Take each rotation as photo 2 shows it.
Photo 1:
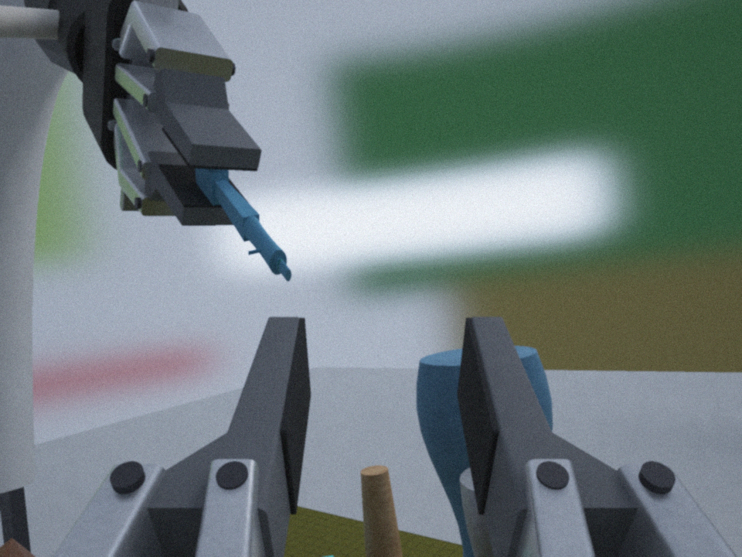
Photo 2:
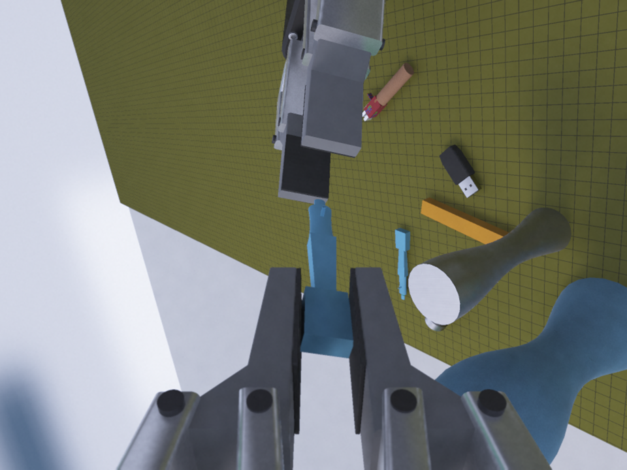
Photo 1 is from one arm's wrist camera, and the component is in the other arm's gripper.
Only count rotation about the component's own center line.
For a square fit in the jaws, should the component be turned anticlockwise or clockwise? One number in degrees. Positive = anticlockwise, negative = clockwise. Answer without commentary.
11.9
